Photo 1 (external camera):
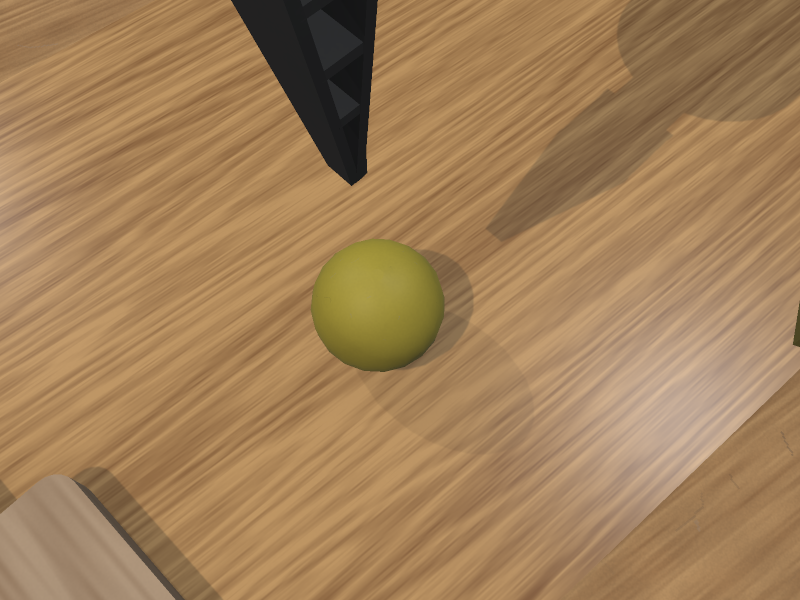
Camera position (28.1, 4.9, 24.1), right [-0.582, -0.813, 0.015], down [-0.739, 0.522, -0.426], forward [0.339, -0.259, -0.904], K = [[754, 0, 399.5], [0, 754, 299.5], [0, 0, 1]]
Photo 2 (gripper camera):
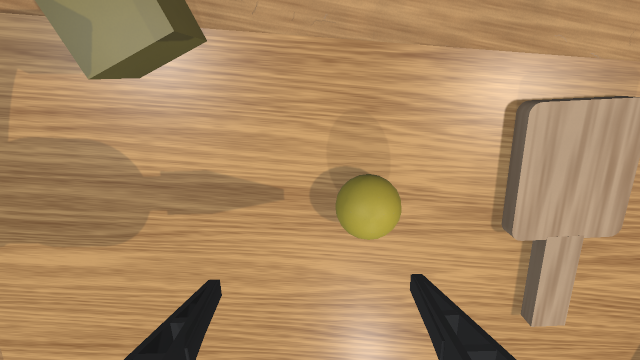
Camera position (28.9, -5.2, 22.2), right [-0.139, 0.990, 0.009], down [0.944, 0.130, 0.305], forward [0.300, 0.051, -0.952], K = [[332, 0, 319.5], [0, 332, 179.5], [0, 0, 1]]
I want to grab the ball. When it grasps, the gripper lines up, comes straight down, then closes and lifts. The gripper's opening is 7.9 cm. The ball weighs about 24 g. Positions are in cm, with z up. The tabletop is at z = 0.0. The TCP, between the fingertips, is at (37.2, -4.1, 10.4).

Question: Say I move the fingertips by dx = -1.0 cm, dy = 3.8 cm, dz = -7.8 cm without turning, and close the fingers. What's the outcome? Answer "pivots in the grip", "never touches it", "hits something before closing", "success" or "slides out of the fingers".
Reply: success
